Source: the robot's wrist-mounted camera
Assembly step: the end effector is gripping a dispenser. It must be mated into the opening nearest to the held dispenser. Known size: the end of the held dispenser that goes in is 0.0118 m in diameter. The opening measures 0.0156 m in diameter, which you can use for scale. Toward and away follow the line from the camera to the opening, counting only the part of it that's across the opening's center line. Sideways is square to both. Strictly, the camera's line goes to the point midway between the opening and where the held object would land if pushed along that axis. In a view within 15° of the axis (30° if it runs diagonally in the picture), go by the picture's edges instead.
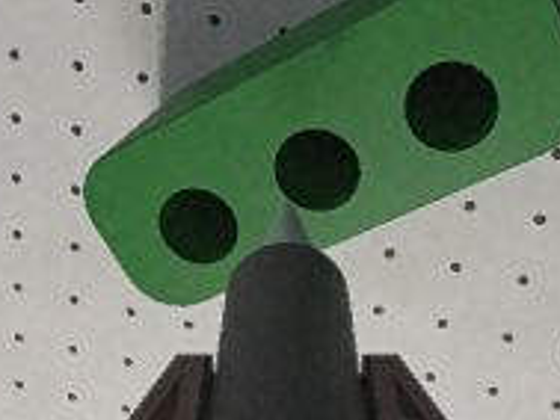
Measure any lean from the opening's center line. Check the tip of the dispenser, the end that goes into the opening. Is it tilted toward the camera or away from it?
Away from it
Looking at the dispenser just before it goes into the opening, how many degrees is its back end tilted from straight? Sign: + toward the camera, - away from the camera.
+8°
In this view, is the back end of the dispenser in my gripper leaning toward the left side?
No
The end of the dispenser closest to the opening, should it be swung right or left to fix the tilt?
It should be swung right.
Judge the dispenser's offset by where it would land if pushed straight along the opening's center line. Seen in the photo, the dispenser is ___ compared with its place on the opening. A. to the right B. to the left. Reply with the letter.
B
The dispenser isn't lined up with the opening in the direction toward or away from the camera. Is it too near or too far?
Too far
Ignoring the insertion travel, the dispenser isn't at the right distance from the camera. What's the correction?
Bring it closer to the camera.
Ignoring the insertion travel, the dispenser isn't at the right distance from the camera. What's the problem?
It's too far from the camera.
